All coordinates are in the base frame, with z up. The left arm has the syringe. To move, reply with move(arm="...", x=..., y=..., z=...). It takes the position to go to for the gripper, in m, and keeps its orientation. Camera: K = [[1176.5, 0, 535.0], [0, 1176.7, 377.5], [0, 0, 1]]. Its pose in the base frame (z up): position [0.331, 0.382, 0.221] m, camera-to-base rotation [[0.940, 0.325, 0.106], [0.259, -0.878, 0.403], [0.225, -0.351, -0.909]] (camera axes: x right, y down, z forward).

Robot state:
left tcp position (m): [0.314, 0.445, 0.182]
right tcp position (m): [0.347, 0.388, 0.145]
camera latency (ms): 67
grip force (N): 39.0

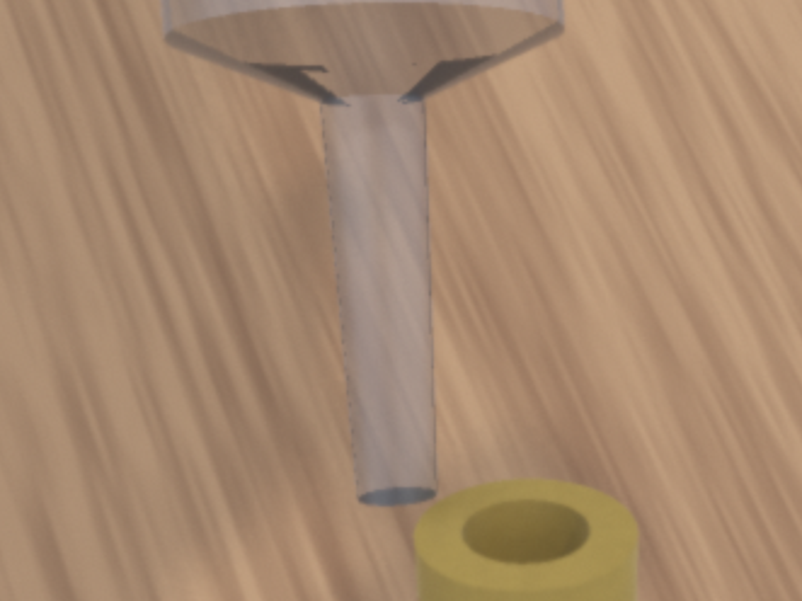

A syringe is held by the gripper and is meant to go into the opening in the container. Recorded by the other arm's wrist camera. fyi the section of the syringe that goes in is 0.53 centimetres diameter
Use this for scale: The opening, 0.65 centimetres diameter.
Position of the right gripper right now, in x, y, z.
[0.347, 0.388, 0.145]
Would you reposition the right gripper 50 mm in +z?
move(arm="right", x=0.347, y=0.388, z=0.195)
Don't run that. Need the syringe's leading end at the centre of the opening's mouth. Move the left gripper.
move(arm="left", x=0.321, y=0.445, z=0.185)
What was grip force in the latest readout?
39.0 N
